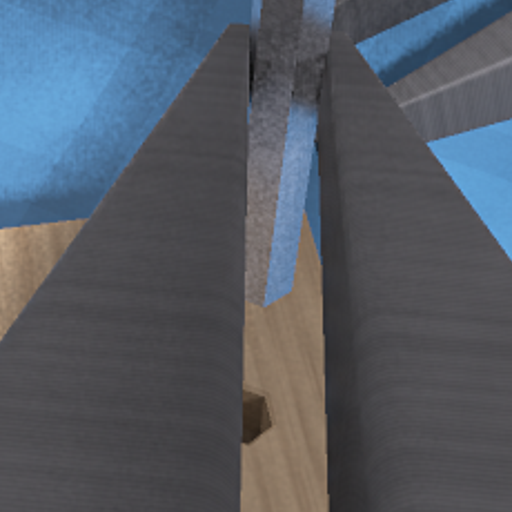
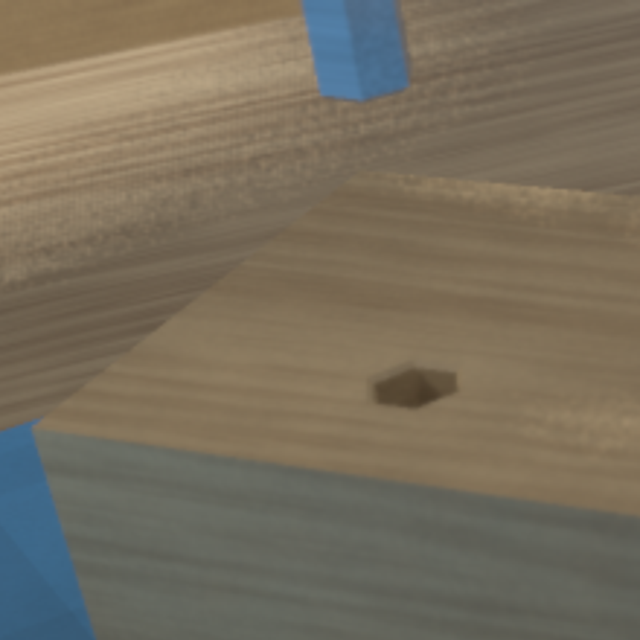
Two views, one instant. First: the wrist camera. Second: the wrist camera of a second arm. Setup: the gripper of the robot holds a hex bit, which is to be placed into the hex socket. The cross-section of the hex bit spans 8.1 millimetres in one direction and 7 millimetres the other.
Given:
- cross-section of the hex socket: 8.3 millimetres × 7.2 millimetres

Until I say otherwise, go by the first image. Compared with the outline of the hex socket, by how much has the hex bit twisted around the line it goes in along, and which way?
Clockwise, 5°.
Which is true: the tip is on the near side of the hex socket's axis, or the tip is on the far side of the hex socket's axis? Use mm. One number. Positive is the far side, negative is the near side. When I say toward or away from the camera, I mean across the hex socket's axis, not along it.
+1
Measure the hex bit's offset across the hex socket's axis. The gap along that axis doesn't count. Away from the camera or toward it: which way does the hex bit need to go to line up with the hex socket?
toward
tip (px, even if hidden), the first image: (258, 280)
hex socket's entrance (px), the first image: (240, 412)
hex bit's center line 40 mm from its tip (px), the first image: (287, 44)
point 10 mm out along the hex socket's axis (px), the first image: (246, 369)
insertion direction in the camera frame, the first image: [0.00, 0.70, 0.71]
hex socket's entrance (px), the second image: (414, 383)
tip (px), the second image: (367, 87)
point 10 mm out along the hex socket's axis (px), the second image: (394, 277)
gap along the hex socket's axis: 27 mm
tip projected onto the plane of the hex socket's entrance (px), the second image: (424, 388)
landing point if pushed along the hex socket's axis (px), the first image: (242, 403)
